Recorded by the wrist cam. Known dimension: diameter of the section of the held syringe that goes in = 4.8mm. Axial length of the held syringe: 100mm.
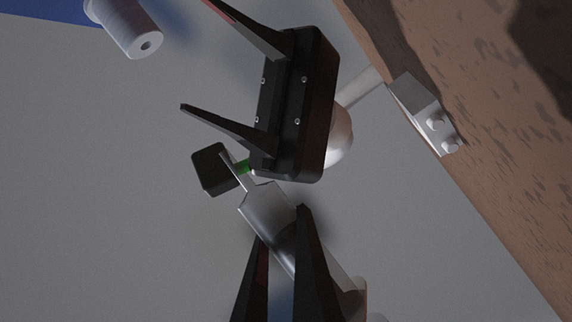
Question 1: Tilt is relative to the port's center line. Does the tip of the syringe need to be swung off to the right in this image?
No.

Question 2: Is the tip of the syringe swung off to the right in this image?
Yes.

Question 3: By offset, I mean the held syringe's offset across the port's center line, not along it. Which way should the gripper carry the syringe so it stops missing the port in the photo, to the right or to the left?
It should carry it to the right.

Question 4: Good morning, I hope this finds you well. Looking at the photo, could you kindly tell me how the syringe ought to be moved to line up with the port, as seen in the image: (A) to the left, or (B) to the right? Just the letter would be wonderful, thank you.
B

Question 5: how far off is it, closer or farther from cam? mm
closer, 5.5 mm

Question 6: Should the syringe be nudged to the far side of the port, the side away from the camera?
Yes

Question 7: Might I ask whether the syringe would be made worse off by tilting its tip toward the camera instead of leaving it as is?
No

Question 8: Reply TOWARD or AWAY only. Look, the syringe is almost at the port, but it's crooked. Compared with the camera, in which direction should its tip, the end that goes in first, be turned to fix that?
TOWARD
